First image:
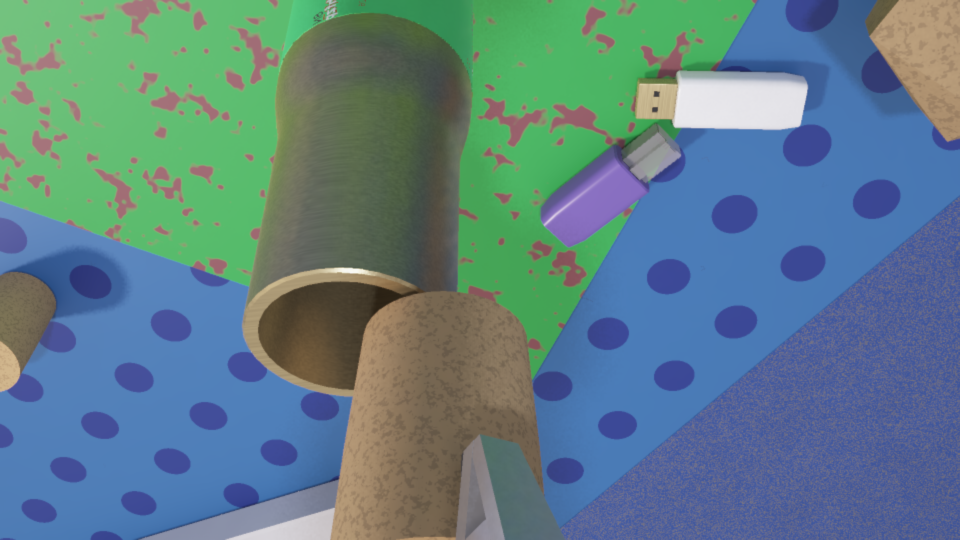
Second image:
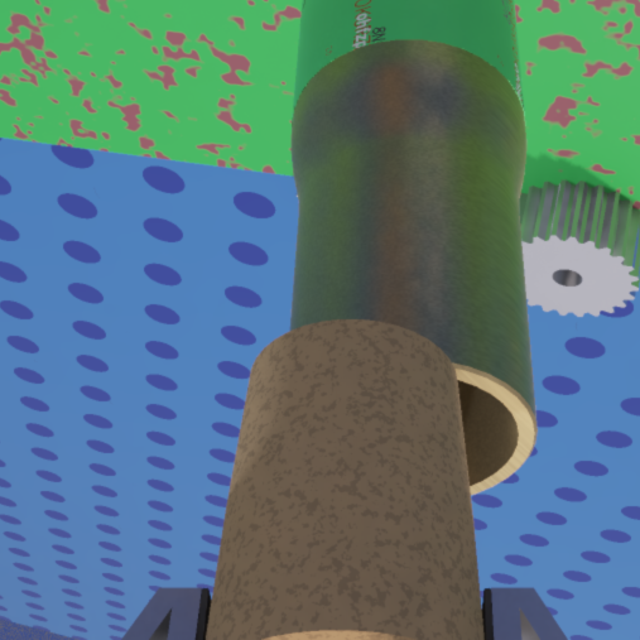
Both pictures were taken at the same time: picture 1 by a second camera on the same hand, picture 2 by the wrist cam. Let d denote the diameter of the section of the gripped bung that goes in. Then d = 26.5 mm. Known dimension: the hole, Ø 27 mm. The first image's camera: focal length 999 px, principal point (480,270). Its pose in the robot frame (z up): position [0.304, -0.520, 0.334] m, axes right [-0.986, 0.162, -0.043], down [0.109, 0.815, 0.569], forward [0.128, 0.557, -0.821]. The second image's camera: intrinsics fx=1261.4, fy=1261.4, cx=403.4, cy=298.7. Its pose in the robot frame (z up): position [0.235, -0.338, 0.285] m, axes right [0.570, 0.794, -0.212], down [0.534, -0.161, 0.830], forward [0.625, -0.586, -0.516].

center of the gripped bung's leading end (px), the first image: (445,342)
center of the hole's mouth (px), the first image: (349,339)
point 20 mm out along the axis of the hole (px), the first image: (337,458)
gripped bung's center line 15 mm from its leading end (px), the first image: (443,430)
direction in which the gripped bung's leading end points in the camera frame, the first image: [0.00, -0.76, 0.65]
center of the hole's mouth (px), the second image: (409,439)
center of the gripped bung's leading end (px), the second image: (353,385)
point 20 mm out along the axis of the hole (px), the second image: (410,585)
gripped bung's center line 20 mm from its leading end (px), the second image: (348,537)
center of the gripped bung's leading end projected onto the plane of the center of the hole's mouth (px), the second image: (354,378)
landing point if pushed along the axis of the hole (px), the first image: (445,337)

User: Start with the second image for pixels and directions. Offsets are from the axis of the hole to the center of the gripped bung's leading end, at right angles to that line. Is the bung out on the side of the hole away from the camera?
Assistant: No

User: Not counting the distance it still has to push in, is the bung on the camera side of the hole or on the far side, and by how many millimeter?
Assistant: On the camera side, 12.5 mm.

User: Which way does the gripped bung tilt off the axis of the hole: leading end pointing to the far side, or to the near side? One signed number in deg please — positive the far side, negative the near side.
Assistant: 0.0
